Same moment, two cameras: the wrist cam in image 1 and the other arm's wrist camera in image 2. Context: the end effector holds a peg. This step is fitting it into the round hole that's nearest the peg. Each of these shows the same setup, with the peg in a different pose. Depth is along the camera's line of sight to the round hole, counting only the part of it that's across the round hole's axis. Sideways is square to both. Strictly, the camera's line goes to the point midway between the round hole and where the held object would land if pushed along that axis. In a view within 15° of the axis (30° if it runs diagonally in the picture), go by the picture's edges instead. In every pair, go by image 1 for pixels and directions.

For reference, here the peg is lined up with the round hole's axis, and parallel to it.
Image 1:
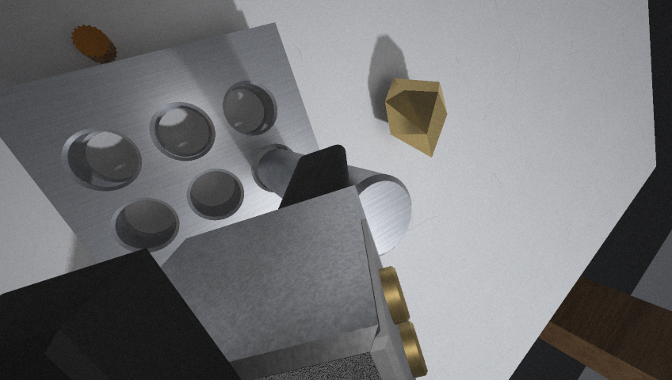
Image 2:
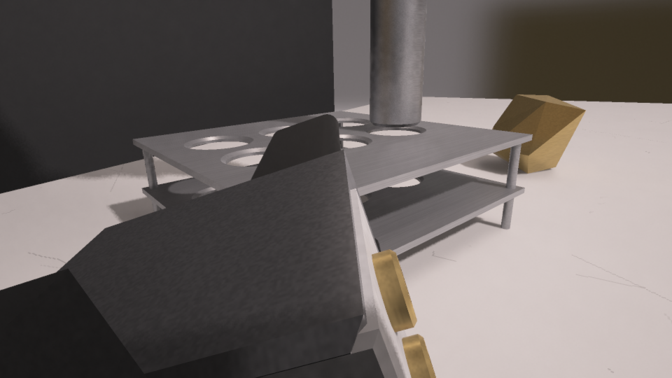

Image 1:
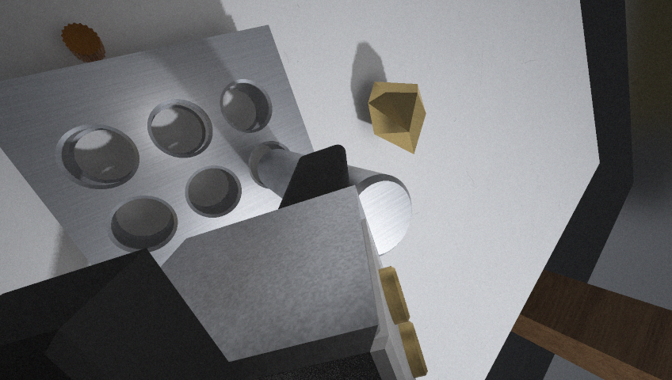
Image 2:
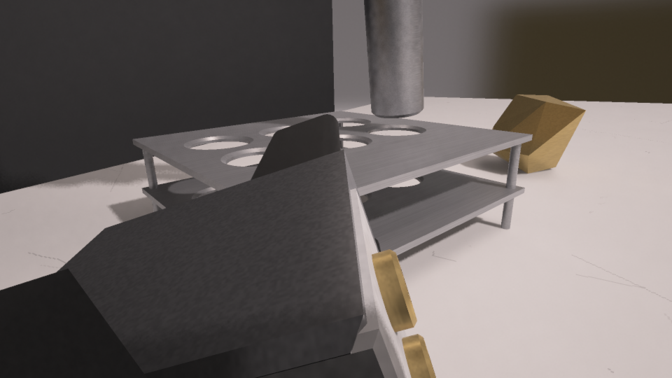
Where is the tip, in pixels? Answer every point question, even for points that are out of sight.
[277, 169]
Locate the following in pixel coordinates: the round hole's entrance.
[272, 165]
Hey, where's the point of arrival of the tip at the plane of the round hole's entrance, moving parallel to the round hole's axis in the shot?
[272, 168]
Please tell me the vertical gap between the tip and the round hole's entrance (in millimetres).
10.4 mm

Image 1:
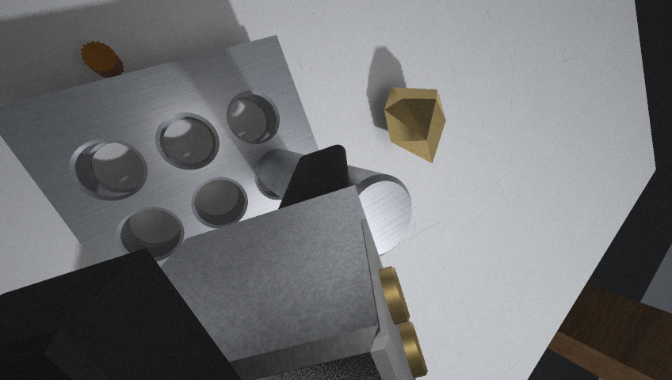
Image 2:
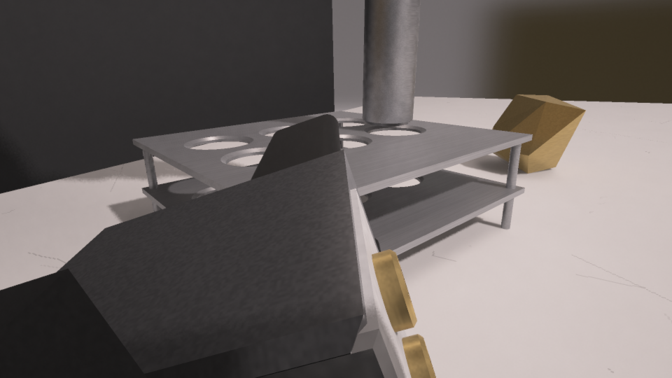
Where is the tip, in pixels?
[277, 169]
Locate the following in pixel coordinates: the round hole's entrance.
[279, 176]
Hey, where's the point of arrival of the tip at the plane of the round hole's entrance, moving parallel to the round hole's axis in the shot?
[276, 168]
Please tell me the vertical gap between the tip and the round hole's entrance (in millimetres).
4.2 mm

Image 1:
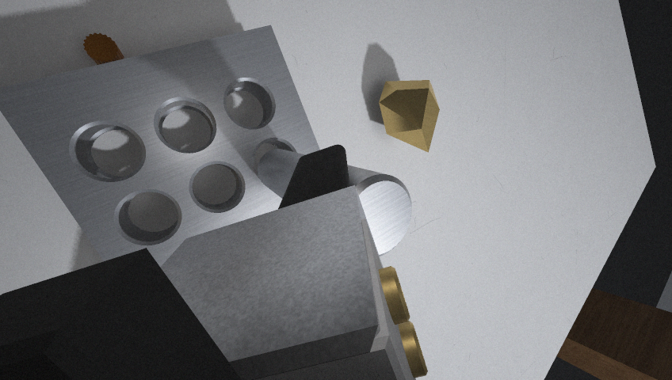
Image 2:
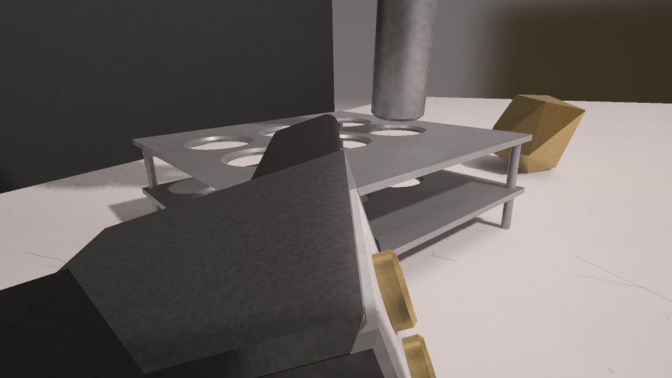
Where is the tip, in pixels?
[277, 169]
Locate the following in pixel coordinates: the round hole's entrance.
[276, 161]
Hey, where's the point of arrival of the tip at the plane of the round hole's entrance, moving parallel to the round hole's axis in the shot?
[274, 169]
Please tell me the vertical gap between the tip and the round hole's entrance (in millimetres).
9.2 mm

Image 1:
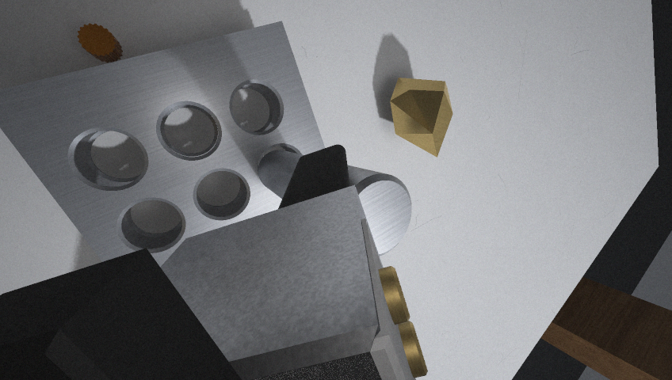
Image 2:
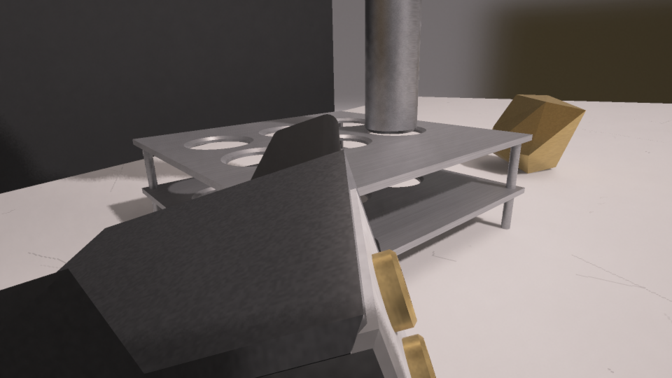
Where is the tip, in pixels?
[278, 170]
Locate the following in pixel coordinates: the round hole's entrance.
[282, 168]
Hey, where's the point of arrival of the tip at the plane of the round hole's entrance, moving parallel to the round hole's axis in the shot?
[278, 170]
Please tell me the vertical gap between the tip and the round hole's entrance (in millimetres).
0.3 mm

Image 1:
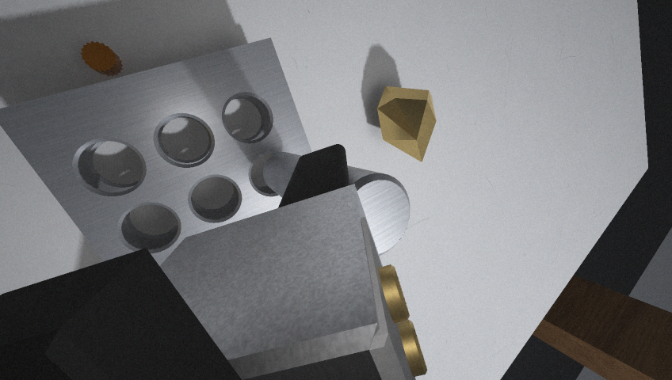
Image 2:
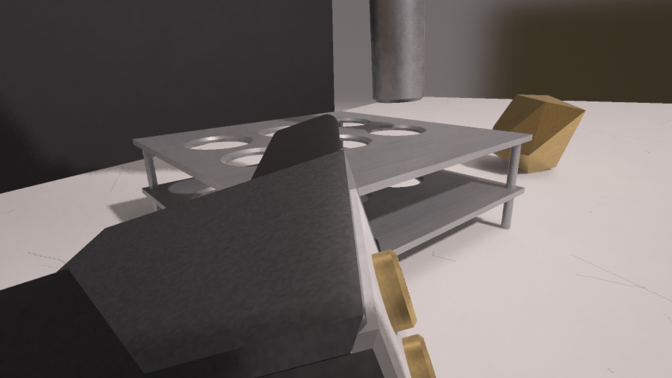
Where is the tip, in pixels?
[283, 172]
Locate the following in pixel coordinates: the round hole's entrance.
[272, 174]
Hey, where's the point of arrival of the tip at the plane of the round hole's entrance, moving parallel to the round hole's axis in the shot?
[276, 169]
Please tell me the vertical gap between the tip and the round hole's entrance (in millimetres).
16.8 mm
